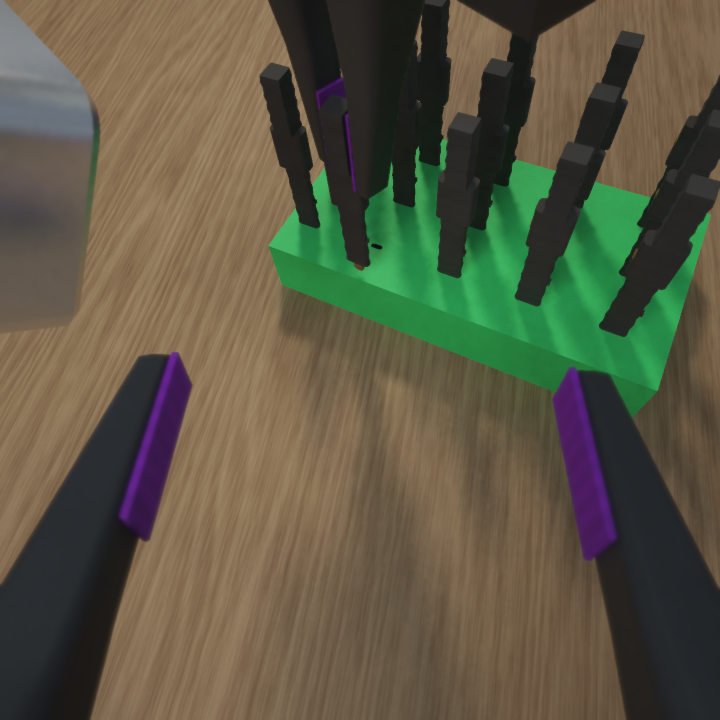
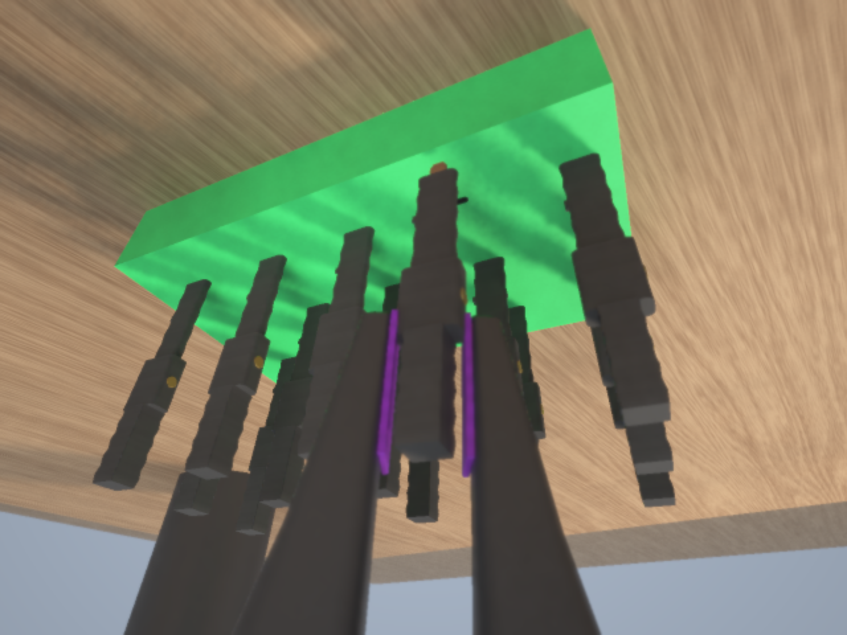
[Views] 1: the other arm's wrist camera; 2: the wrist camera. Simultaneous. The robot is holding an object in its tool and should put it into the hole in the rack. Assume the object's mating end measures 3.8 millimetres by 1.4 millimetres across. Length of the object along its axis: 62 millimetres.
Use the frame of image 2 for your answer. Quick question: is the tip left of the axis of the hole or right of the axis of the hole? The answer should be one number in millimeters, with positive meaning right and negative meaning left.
-4.6

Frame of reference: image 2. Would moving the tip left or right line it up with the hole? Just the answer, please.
Right

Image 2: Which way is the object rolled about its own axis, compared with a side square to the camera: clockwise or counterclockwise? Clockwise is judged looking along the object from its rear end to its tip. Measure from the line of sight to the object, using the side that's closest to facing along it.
Counterclockwise

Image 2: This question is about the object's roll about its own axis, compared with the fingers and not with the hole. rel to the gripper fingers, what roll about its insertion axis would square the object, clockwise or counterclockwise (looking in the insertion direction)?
clockwise

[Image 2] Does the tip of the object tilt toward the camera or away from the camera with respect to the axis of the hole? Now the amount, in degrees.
Away, 1.0 degrees

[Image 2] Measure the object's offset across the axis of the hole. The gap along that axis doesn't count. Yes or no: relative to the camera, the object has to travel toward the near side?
No

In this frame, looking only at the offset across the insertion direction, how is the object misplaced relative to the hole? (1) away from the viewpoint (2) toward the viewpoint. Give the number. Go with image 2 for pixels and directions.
2
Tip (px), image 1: (359,268)
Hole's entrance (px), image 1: (376,246)
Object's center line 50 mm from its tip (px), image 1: (342,146)
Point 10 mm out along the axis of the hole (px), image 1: (375,226)
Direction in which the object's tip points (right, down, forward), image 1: [0.08, 0.44, 0.89]
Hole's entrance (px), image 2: (459,201)
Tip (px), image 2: (438,164)
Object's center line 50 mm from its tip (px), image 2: (428,373)
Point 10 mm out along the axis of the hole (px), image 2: (460,231)
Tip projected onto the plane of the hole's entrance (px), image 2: (439,157)
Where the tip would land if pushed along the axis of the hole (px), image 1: (360,273)

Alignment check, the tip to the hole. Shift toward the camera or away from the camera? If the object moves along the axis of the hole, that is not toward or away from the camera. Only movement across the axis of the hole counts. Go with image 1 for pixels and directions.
Away

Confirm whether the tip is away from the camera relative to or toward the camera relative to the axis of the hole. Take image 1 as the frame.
Toward
